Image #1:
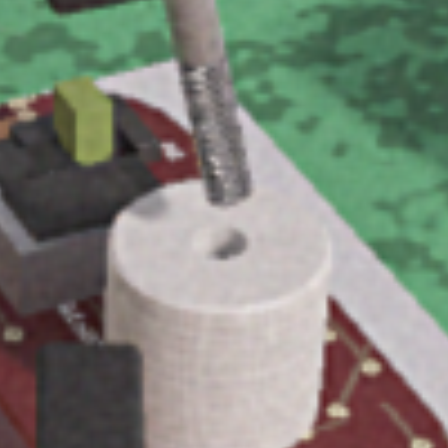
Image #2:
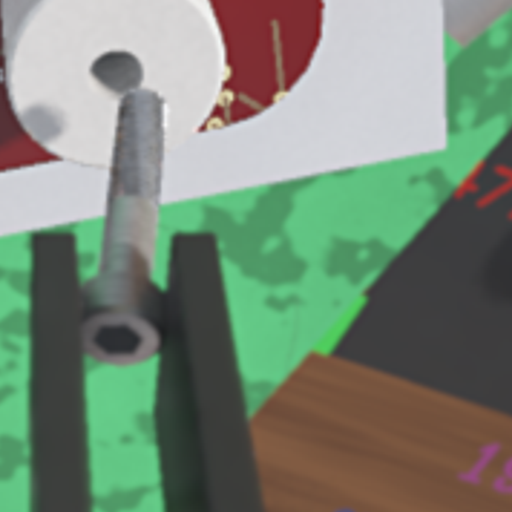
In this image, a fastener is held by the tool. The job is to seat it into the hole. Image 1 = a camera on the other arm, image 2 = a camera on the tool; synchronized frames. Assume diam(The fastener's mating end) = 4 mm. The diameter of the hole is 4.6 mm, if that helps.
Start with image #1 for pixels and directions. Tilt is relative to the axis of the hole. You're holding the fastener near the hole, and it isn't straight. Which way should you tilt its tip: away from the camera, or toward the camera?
away

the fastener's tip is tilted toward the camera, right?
yes

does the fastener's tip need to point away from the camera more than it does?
yes

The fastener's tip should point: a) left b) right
a

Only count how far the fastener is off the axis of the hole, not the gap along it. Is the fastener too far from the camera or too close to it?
Too close to the camera, by 1.5 mm.

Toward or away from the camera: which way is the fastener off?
Toward the camera

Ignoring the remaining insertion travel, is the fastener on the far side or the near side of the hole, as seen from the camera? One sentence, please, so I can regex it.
It is on the near side.
